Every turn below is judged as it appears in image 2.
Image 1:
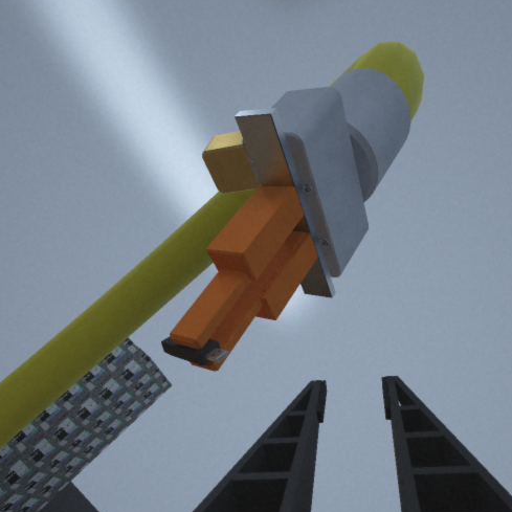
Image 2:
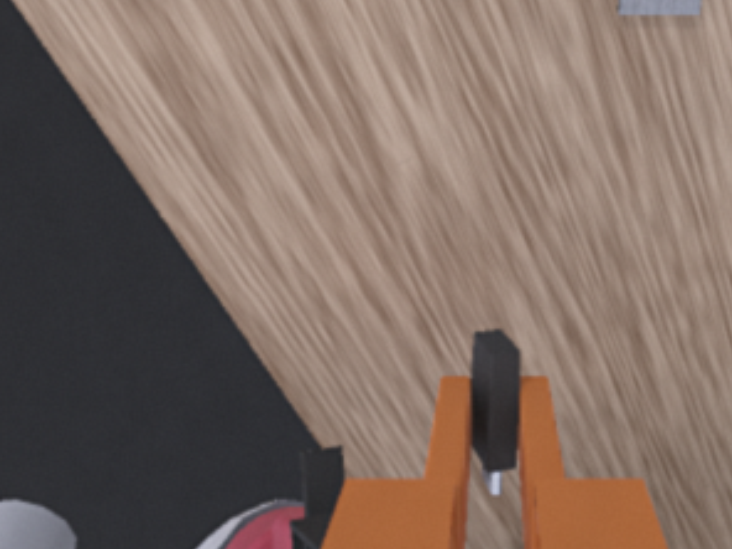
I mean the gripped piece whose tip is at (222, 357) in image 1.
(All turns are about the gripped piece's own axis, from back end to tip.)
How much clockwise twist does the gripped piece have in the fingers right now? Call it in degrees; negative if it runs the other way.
-20
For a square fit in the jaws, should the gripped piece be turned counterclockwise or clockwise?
clockwise
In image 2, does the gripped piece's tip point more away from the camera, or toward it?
away
